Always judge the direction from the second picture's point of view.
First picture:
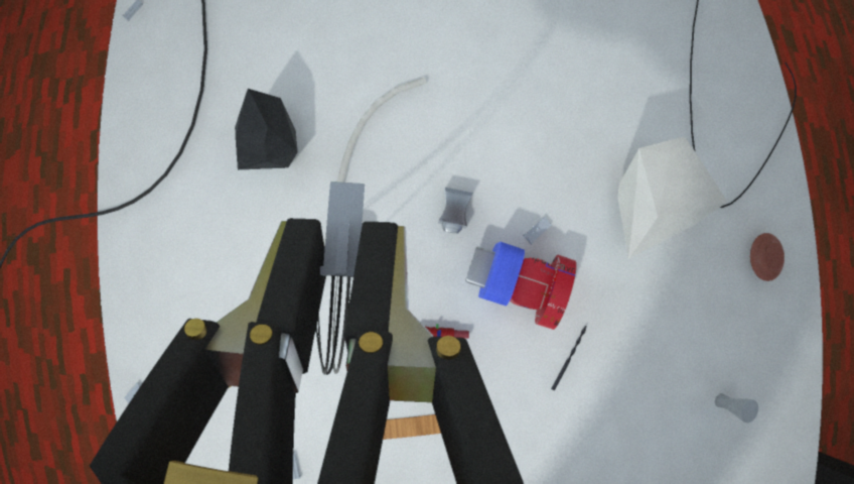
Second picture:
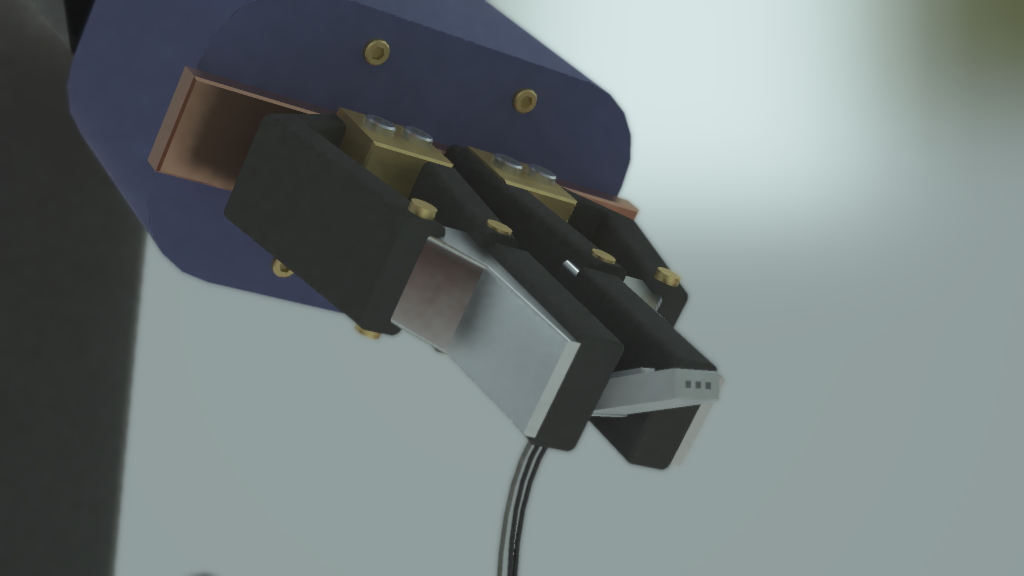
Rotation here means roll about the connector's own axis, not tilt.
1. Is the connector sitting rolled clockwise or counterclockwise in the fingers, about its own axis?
Counterclockwise
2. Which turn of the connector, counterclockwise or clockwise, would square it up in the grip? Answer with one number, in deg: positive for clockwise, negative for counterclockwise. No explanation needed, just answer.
7
